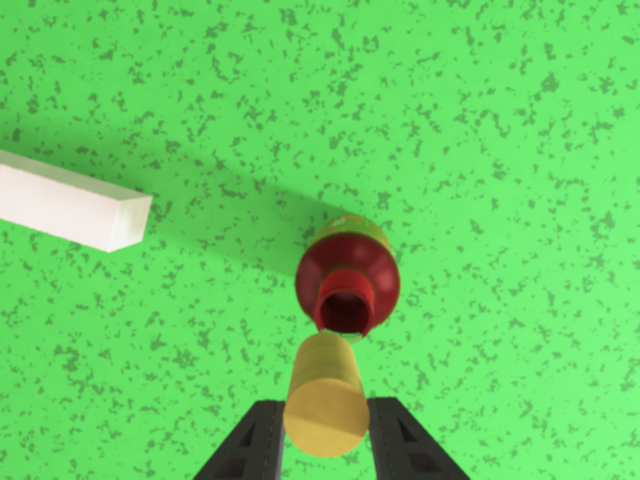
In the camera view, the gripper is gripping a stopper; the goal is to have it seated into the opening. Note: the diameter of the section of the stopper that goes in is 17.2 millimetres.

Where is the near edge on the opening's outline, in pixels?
(347, 292)

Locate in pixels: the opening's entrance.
(343, 316)

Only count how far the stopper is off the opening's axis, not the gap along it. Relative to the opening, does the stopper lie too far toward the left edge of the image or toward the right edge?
It lies too far toward the left edge.

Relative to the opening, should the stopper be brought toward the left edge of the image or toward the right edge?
It should be brought toward the right edge.

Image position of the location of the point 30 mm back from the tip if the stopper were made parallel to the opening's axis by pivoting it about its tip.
(315, 411)

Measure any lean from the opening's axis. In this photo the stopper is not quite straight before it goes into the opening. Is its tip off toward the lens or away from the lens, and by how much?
Toward the lens, 2°

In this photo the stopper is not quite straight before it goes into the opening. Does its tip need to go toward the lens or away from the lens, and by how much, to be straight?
Away from the lens, 2°

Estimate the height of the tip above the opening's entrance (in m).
0.0407 m

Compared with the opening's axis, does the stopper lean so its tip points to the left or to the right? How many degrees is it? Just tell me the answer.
left, 5°

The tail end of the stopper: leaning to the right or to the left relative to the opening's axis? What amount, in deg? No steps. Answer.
right, 5°

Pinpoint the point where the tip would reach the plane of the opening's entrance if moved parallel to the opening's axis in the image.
(332, 316)

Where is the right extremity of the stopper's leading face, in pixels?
(353, 363)

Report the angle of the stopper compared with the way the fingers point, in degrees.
0°

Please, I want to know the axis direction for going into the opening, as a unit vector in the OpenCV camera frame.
[0.08, -0.14, 0.99]

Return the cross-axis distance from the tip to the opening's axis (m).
0.0037 m
